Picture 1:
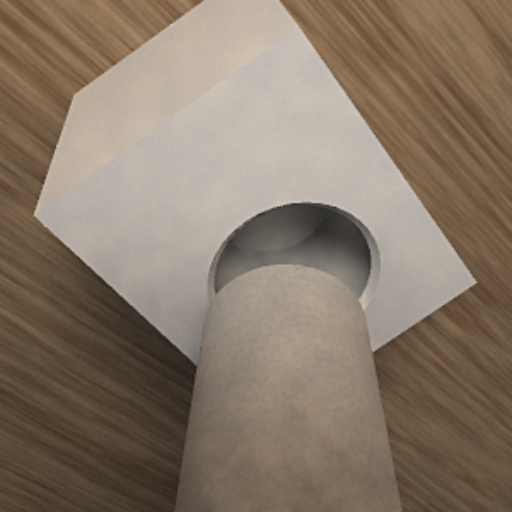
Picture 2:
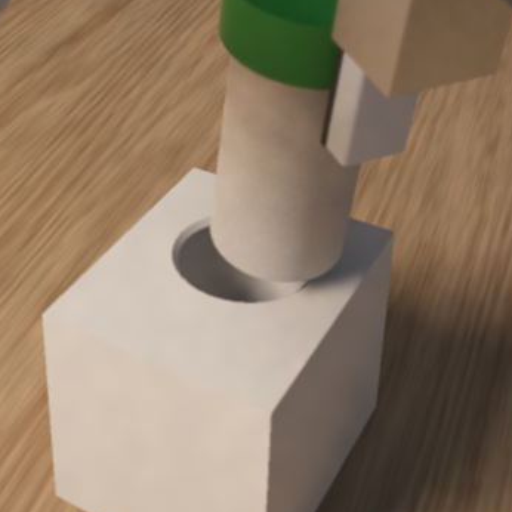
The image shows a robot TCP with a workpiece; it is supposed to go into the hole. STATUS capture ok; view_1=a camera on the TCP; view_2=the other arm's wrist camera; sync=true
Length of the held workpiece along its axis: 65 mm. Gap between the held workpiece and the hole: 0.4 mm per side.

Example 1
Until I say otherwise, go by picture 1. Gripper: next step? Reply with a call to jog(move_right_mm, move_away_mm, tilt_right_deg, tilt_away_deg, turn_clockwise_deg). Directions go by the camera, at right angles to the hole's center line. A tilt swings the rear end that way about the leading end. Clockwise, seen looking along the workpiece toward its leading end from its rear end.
jog(4.1, -5.0, 9, 3, 0)
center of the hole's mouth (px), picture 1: (295, 279)
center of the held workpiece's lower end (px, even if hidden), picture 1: (285, 328)
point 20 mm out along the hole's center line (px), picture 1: (322, 364)
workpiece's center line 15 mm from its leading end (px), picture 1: (286, 398)
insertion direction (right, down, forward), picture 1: [-0.19, -0.37, 0.91]
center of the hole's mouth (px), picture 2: (244, 255)
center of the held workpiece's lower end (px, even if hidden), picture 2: (275, 235)
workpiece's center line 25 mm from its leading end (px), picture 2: (290, 146)
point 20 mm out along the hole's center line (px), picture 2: (246, 176)
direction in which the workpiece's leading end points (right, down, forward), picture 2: [-0.01, 0.80, 0.59]
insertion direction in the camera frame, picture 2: [0.04, 0.89, 0.45]
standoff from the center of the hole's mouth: 5 mm
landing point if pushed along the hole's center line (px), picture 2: (274, 255)
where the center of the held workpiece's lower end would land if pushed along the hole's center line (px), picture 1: (279, 307)

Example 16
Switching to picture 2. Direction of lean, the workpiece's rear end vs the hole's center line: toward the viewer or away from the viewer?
toward

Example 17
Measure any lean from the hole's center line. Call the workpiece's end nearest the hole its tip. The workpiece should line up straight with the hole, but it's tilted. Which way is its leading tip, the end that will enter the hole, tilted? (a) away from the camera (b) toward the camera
a

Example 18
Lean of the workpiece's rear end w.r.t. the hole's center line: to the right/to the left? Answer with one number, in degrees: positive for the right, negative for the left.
5

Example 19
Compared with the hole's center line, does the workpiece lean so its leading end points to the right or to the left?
left
